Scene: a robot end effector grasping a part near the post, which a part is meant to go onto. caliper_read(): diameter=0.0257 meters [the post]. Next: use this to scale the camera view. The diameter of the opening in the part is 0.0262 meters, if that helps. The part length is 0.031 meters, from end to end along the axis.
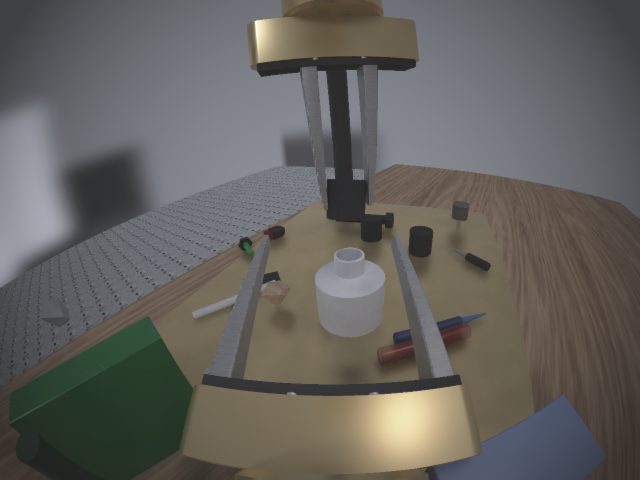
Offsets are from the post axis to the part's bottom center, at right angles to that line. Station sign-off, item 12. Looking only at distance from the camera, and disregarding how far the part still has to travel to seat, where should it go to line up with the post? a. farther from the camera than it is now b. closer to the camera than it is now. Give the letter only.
b

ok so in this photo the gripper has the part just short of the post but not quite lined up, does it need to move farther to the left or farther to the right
farther to the right

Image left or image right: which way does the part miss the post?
Image left

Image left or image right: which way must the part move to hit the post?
Image right

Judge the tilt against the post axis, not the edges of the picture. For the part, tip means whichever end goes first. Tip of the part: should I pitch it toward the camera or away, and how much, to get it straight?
Away, 14°

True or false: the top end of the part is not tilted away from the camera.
False

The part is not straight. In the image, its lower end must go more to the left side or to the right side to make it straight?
right
